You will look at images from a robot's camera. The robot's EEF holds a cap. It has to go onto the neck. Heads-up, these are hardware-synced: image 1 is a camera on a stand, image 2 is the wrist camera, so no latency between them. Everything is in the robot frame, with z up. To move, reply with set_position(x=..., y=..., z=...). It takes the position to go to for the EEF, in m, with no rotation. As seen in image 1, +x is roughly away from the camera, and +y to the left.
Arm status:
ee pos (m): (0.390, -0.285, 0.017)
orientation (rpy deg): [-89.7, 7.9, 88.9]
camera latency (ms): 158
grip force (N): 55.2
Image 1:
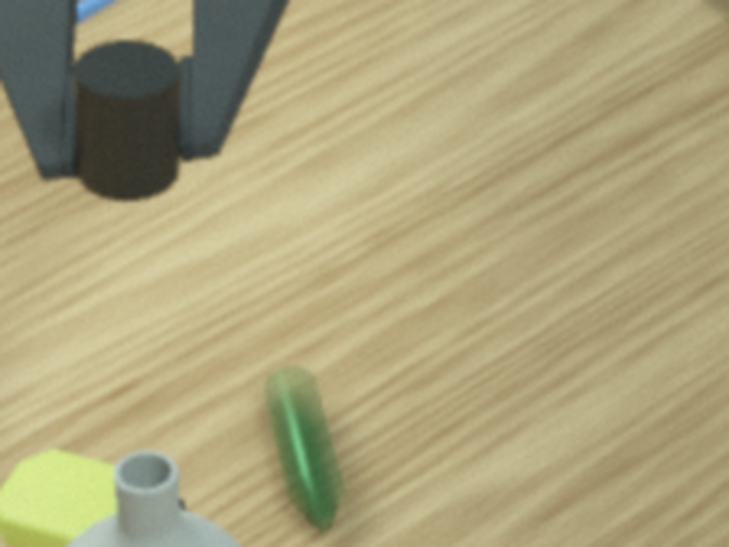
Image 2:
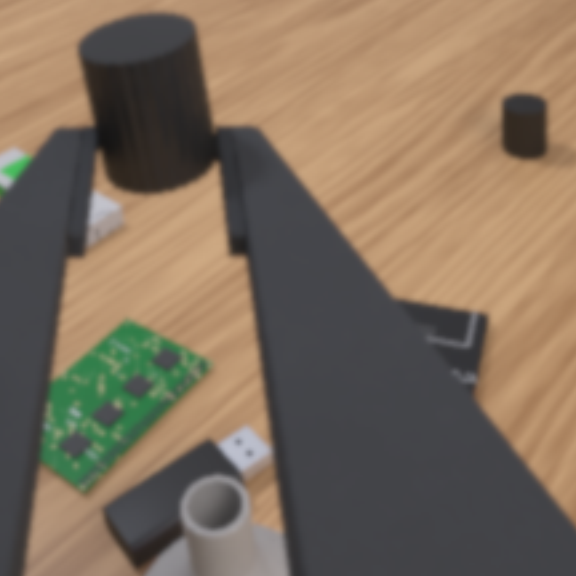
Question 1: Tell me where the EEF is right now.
(0.390, -0.285, 0.017)
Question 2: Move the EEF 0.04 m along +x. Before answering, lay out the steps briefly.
Now at (0.390, -0.285, 0.017)
Move by (0.040, 0.000, 0.000)
x: 0.390 + 0.040 = 0.430
y: -0.285 + 0.000 = -0.285
z: 0.017 + 0.000 = 0.017
=> set_position(x=0.430, y=-0.285, z=0.017)
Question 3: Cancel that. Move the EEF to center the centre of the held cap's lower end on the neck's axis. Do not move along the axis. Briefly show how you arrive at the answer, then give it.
Now at (0.390, -0.285, 0.017)
Move by (0.001, 0.000, 0.000)
x: 0.390 + 0.001 = 0.391
y: -0.285 + 0.000 = -0.285
z: 0.017 + 0.000 = 0.017
=> set_position(x=0.391, y=-0.285, z=0.017)
